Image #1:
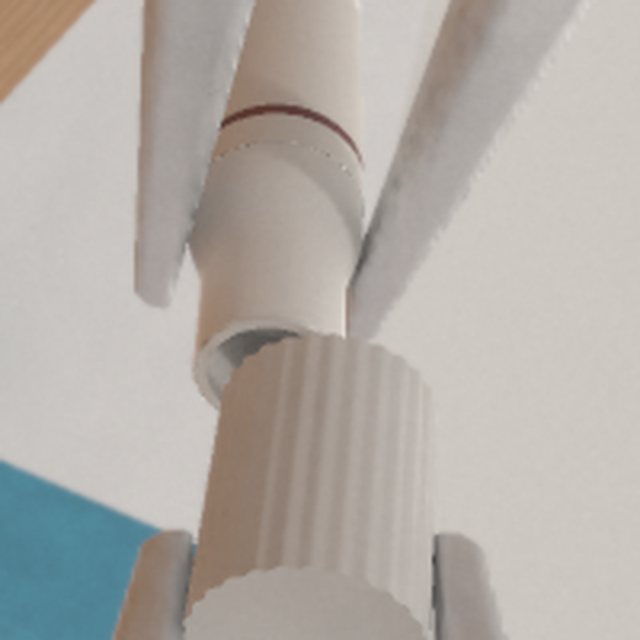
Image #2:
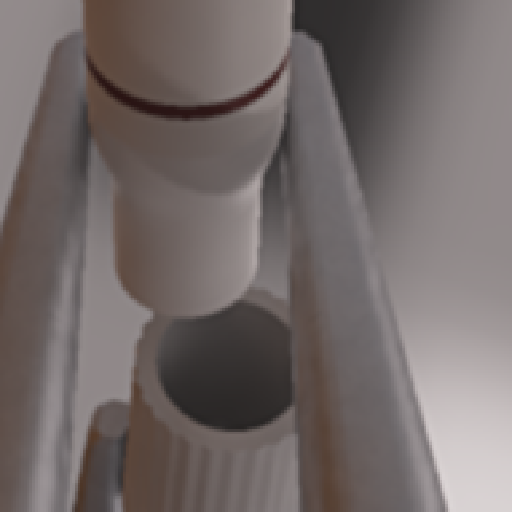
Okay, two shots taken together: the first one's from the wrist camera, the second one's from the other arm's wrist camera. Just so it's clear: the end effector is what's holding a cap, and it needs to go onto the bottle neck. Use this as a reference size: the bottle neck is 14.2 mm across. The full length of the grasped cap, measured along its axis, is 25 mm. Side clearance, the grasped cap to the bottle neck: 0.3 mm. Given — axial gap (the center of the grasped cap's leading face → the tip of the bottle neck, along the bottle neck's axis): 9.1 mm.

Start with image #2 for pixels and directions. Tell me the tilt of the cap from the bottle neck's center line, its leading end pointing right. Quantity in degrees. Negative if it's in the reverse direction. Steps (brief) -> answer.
Leading end at [230, 362]
20 mm back along its center line: [213, 477]
If it were straight, that would be at [226, 480]
The difference has a component of 12.8 px left
At about 9.43 px/mm, that's 12.8 / 9.43 = 1.4 mm
Its back end leans asin(1.4 / 20) = 4° that way, so its leading end points right
=> 4

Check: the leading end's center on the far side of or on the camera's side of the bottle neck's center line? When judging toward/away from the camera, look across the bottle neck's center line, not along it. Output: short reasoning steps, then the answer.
Image #2: leading end at [230, 362], bottle neck at [185, 258]
Image #1: leading end at [329, 414], bottle neck at [269, 374]
Let g be the gap along the axis, d the offset away from image #2's camera, and s the offset to the right in image #2
s ≈ 4.6 mm
In image #2 it looks 9.8 mm out along the axis: 0.63 g - 0.78 d + 0.02 s = 9.8
In image #1 it looks 3.2 mm out along the axis: 0.69 g + 0.71 d + 0.12 s = 3.2
Solving: g = 9.1 mm, d = -5.1 mm
=> camera's side

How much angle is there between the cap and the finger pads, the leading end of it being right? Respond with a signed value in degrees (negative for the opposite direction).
4
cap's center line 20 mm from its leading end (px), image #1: [310, 596]
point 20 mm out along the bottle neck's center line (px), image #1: [261, 541]
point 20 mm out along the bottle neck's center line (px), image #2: [184, 383]
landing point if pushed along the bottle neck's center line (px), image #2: [232, 302]
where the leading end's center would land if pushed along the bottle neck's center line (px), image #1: [329, 342]

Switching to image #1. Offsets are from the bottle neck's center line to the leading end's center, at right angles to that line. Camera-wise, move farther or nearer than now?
Farther

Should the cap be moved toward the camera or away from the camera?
away from the camera

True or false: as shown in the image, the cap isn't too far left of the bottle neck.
True
